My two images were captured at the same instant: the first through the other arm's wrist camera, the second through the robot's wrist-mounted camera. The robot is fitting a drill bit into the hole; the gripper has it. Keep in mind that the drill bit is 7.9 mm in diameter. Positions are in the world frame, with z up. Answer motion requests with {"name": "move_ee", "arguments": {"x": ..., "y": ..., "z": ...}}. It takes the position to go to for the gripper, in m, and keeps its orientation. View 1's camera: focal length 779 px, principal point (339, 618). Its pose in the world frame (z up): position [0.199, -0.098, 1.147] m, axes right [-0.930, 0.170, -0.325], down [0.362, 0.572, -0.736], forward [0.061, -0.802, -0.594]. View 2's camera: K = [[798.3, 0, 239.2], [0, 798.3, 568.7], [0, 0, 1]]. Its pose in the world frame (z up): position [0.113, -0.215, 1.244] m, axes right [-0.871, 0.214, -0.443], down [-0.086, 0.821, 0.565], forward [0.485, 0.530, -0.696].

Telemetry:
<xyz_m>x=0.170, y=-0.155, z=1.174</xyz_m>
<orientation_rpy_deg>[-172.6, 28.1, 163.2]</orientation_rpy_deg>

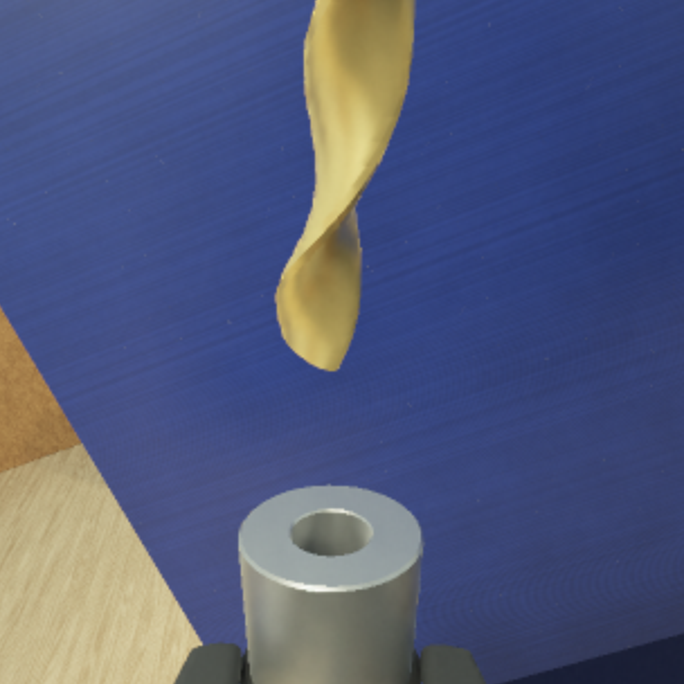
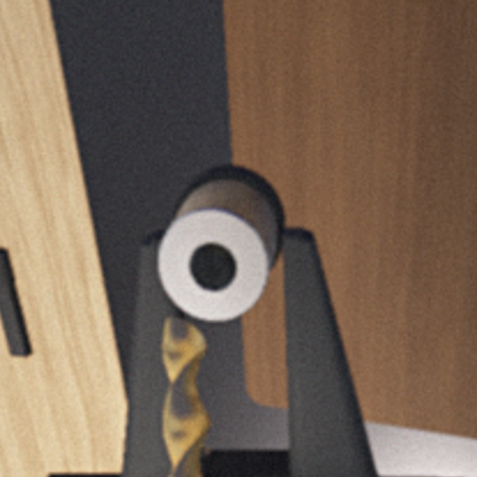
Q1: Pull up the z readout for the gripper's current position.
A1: 1.174

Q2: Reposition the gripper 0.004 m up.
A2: {"name": "move_ee", "arguments": {"x": 0.170, "y": -0.155, "z": 1.178}}

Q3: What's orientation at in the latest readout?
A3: [-172.6, 28.1, 163.2]
